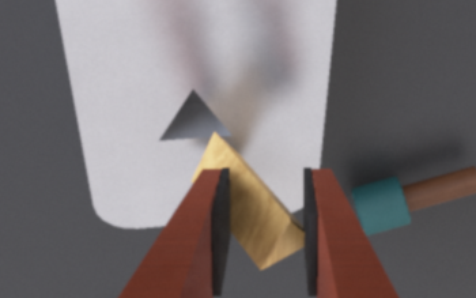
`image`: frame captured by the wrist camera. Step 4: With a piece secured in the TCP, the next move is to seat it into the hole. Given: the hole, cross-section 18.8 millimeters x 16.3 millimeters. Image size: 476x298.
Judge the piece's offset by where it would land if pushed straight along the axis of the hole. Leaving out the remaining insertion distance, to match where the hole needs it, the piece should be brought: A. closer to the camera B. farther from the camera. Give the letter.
A
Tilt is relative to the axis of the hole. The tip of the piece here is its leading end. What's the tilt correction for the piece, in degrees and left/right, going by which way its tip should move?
26° right
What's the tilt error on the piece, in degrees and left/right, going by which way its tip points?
26° left
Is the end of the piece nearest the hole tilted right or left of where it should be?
left
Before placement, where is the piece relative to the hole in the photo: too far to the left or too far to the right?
It's too far to the right.
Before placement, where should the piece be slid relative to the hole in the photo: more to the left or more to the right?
It should be slid more to the left.
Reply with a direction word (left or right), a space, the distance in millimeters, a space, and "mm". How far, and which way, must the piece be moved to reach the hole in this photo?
left 4.3 mm
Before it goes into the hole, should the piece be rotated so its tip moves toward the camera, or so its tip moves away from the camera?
It should be rotated so its tip moves away from the camera.
